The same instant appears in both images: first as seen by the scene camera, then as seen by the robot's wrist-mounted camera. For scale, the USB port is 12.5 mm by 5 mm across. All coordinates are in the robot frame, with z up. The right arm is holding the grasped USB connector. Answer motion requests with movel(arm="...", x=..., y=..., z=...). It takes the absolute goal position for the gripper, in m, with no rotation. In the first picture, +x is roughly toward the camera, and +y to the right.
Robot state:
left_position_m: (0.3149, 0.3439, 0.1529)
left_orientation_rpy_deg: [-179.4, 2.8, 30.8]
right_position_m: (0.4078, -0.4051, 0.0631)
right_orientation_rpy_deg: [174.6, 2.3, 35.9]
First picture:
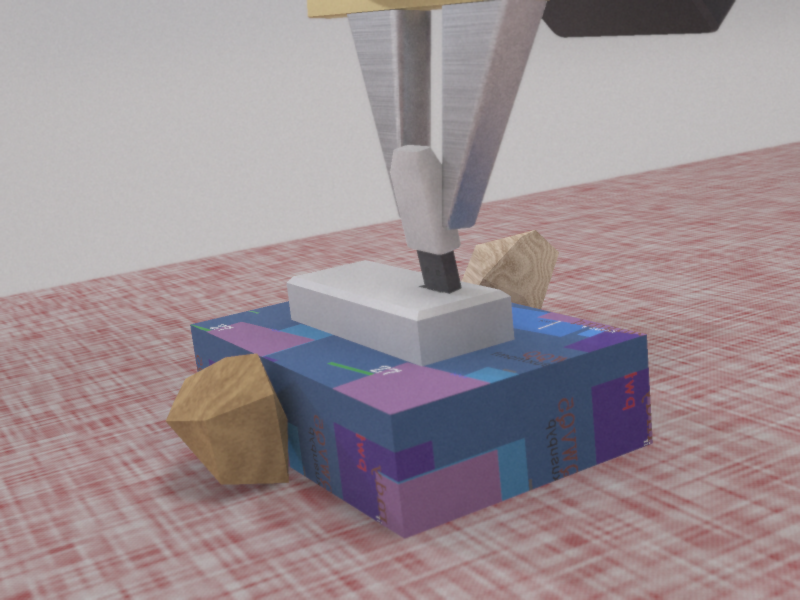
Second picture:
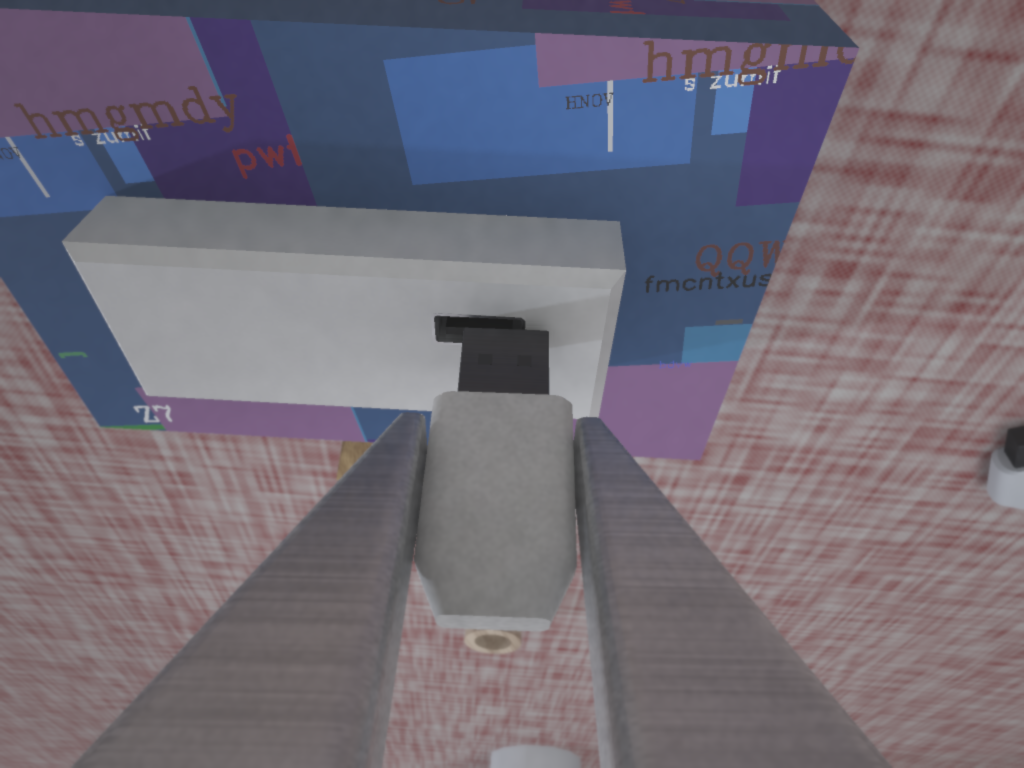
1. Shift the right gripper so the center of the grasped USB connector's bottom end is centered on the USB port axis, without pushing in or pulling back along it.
movel(arm="right", x=0.4042, y=-0.4070, z=0.0631)

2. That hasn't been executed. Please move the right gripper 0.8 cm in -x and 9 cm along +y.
movel(arm="right", x=0.3998, y=-0.3151, z=0.0631)
